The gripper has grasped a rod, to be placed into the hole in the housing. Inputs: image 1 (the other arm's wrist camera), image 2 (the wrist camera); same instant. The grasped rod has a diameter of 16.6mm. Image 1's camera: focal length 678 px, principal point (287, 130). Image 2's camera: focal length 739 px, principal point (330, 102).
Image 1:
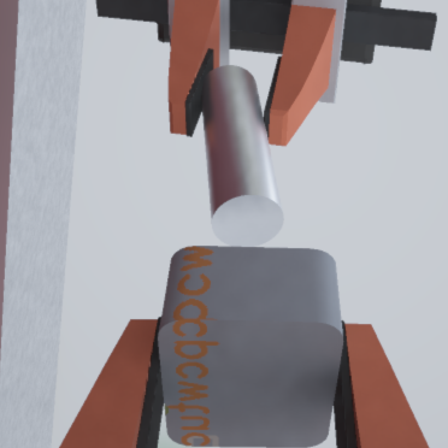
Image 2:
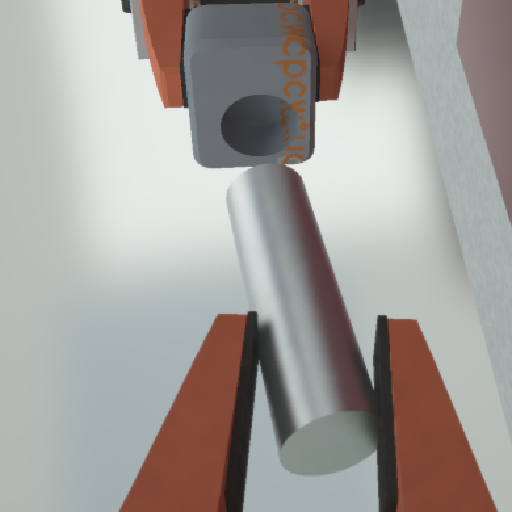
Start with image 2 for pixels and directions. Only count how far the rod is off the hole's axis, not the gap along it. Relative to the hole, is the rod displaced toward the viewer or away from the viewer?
Toward the viewer

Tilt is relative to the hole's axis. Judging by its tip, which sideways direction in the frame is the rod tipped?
Left
